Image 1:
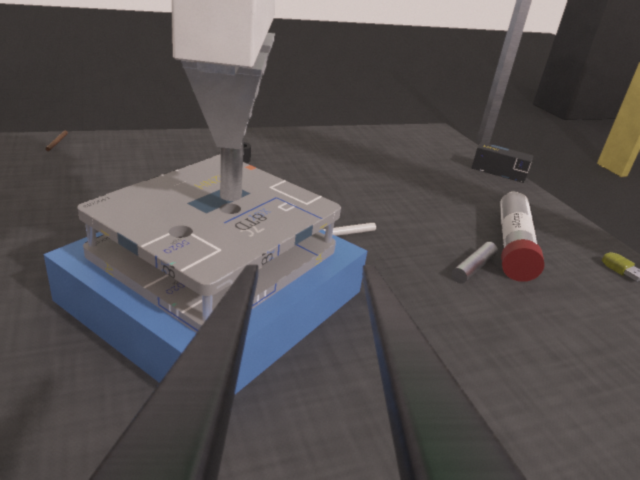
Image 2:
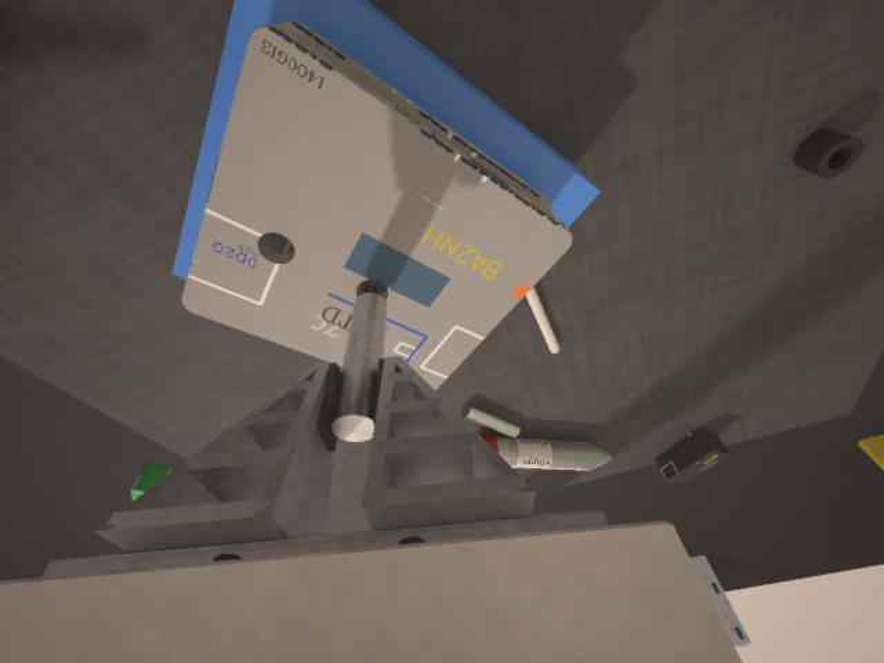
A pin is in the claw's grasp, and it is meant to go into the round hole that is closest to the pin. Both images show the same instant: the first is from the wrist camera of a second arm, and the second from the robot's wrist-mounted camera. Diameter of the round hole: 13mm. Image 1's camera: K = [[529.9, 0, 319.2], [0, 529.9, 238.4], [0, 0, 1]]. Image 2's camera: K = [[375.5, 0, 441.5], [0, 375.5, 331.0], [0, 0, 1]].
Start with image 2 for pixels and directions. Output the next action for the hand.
It's lined up and straight, so guide it straight in.
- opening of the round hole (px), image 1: (230, 208)
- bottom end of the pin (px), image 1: (230, 195)
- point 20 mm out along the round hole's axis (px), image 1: (231, 178)
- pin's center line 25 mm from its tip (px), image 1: (231, 157)
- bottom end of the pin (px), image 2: (370, 305)
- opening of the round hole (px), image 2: (372, 292)
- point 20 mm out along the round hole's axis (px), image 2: (368, 324)
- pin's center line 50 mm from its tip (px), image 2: (357, 410)
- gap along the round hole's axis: 8.7 mm
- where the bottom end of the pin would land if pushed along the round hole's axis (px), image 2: (372, 292)
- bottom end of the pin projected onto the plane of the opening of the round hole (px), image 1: (230, 208)
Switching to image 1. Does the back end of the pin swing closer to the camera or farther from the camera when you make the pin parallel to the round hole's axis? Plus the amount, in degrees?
0°
